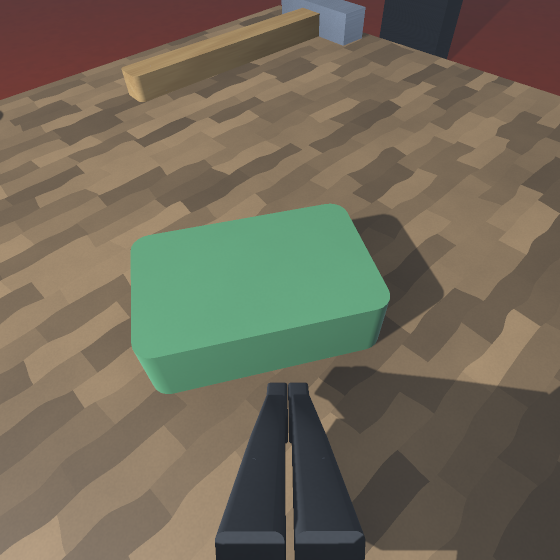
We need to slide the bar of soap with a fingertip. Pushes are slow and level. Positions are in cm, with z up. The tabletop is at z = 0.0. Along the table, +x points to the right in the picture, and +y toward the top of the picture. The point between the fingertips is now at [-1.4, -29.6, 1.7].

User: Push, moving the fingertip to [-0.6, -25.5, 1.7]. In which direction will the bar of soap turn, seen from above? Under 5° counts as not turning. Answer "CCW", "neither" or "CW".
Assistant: CCW

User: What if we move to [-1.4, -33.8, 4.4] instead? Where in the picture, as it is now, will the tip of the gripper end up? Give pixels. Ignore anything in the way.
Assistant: [289, 533]
